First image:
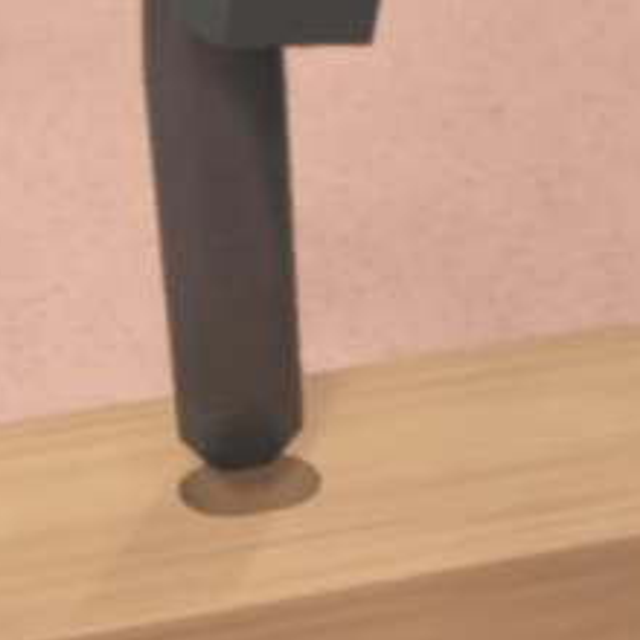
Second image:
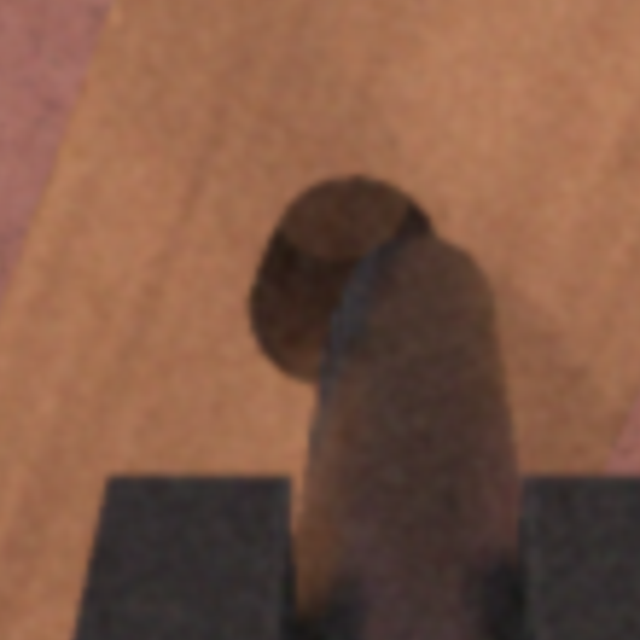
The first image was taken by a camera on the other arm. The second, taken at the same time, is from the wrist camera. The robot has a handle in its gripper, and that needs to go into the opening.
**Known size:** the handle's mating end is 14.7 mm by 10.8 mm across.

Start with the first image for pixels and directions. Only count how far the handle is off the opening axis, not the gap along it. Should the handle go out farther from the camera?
No
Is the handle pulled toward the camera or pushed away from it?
pushed
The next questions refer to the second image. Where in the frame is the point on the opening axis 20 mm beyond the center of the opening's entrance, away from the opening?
(341, 373)
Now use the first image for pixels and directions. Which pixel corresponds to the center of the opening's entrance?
(249, 484)
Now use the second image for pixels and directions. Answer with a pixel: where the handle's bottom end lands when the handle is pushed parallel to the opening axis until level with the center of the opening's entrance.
(406, 314)
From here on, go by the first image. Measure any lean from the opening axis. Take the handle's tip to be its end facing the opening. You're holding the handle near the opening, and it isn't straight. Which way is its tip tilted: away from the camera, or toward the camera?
away
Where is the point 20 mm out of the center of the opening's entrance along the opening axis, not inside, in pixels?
(241, 326)
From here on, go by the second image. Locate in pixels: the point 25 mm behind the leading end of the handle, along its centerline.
(407, 429)
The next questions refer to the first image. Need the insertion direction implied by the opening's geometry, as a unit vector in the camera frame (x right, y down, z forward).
[0.04, 0.79, 0.61]
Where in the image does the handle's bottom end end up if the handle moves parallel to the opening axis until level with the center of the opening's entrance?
(243, 461)
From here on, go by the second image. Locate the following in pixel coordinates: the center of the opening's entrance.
(343, 284)
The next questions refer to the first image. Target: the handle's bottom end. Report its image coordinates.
(242, 454)
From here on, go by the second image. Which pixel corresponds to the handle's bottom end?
(407, 318)
